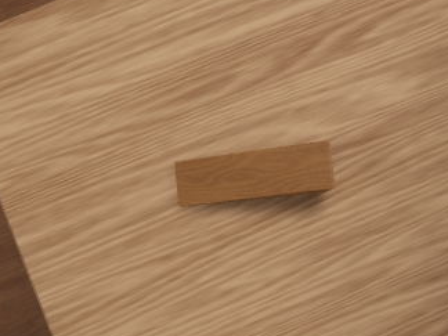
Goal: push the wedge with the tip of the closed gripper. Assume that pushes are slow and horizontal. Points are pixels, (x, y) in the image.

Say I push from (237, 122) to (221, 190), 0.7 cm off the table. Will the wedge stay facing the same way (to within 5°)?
No
